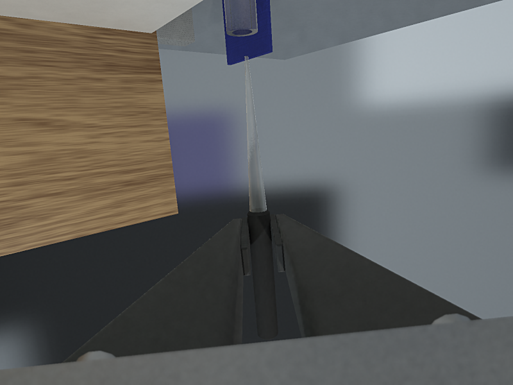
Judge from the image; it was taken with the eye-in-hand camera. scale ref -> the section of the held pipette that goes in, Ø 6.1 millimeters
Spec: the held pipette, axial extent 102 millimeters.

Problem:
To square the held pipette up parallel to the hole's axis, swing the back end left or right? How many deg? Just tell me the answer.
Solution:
0°

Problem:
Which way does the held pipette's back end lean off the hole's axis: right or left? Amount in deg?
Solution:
0°

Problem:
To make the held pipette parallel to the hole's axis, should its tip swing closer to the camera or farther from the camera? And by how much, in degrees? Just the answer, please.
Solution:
0°

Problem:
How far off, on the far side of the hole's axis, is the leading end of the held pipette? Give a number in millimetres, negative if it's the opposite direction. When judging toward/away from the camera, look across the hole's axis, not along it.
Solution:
0.0

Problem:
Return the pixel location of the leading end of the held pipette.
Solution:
x=246, y=56

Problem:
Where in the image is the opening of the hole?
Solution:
x=242, y=32

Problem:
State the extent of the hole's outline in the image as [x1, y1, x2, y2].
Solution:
[232, 29, 252, 35]

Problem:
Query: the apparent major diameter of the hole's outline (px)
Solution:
20 px

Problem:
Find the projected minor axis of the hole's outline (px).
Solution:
5 px

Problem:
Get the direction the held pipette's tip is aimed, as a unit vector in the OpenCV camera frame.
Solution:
[-0.08, -0.98, -0.20]

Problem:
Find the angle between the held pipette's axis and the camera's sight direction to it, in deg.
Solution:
79°

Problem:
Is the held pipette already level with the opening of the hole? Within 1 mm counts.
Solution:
no

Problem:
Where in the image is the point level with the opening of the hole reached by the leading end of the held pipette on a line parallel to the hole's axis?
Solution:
x=244, y=32

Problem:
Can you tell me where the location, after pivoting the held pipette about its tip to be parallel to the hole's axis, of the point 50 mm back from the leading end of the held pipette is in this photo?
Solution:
x=256, y=204
